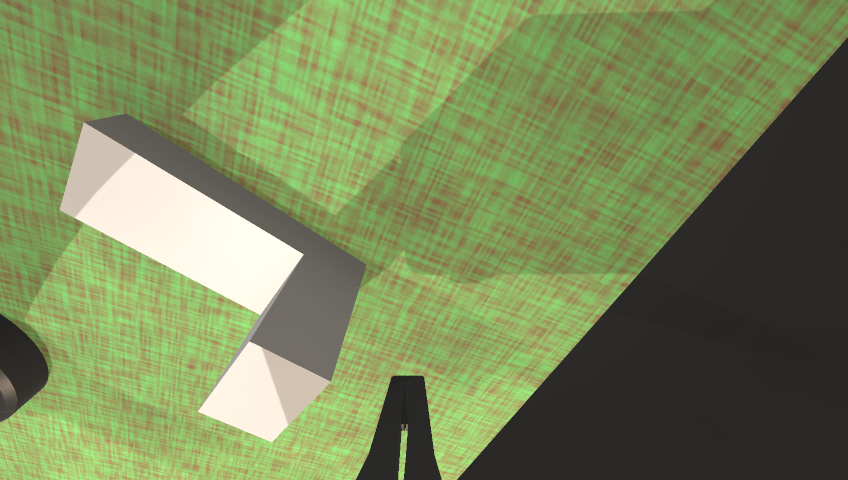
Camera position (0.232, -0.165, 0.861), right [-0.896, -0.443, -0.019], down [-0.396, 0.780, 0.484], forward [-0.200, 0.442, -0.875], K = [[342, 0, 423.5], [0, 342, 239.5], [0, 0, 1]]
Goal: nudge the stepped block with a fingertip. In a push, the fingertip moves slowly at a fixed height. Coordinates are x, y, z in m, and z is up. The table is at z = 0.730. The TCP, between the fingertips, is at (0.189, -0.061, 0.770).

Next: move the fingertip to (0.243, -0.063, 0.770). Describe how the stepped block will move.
It slides along with almost no turn.

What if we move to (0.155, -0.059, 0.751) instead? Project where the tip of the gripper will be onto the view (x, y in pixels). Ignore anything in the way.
(475, 370)

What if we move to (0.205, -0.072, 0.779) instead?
(380, 365)

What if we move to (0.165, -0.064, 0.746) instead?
(462, 346)

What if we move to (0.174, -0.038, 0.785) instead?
(418, 456)

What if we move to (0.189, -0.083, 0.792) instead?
(434, 394)

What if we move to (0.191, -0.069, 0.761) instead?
(414, 346)
